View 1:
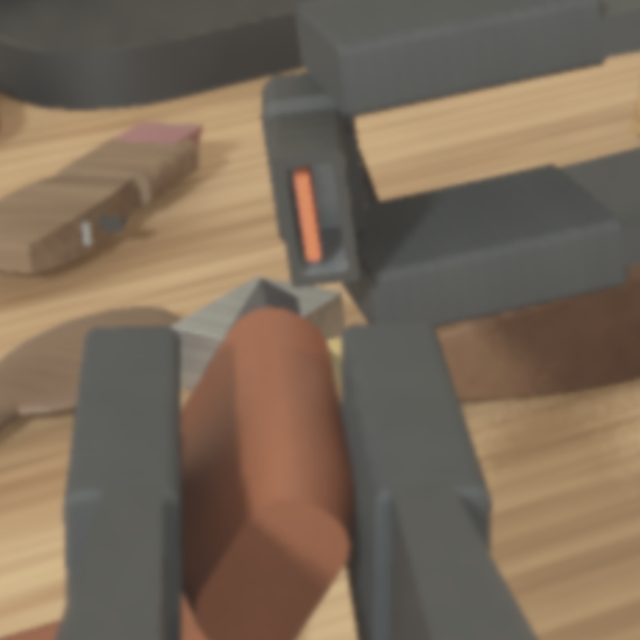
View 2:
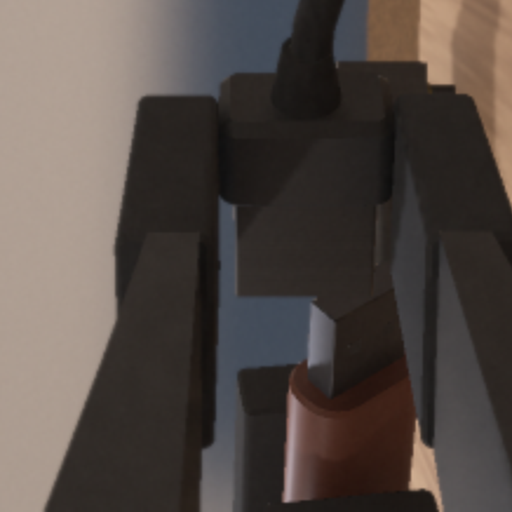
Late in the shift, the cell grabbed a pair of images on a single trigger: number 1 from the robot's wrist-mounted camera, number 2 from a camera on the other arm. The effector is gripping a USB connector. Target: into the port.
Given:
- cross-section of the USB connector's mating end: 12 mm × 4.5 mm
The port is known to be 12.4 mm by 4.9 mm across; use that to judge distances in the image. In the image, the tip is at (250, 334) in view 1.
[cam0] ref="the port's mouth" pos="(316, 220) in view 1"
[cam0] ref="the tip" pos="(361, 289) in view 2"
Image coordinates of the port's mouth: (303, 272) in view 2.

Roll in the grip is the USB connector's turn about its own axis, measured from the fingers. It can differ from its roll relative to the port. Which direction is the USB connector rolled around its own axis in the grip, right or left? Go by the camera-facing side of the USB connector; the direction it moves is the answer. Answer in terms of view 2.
Right
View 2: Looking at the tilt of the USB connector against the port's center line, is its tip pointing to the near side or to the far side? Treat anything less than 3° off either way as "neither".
Far side
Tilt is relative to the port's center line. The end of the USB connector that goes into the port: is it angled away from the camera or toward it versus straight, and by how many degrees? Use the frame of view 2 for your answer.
Away from the camera, 4°
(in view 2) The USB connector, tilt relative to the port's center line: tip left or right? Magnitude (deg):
Right, 1°
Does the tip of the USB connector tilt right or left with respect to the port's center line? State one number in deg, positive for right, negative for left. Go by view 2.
1
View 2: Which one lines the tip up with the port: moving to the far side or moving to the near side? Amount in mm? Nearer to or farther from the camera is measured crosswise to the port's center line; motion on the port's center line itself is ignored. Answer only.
Near side, 8.3 mm
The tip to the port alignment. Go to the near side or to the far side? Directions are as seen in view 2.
Near side
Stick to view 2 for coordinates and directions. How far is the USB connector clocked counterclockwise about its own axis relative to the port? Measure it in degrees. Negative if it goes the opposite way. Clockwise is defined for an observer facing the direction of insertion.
-38
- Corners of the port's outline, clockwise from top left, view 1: (285, 168), (331, 162), (347, 271), (301, 276)
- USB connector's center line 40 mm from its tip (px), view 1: (268, 544)
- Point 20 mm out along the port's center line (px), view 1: (318, 302)
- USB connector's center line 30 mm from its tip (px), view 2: (348, 478)
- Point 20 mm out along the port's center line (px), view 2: (300, 402)
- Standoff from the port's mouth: 10.2 mm
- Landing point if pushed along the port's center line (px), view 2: (364, 222)
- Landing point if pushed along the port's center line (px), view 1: (252, 291)
